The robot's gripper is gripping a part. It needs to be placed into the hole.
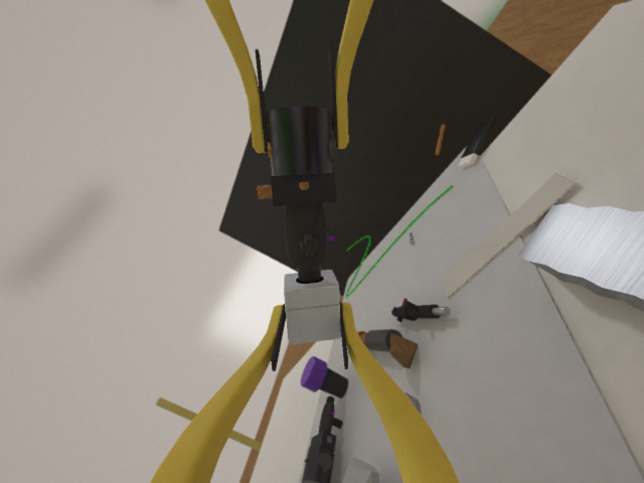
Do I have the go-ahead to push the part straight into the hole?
Yes. It's lined up and straight, so push it straight in.
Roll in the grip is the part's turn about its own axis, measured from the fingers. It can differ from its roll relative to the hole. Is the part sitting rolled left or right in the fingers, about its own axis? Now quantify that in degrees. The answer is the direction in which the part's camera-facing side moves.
0 degrees
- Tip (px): (309, 278)
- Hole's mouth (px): (309, 279)
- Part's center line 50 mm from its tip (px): (300, 154)
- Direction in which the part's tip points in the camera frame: [0.06, 0.97, 0.23]
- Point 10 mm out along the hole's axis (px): (308, 256)
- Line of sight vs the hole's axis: 68 degrees
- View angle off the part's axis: 68 degrees
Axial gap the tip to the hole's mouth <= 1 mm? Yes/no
Yes
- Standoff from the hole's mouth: 0 mm
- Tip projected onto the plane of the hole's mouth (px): (309, 278)
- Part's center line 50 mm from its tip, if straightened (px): (301, 154)
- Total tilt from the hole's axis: 0 degrees
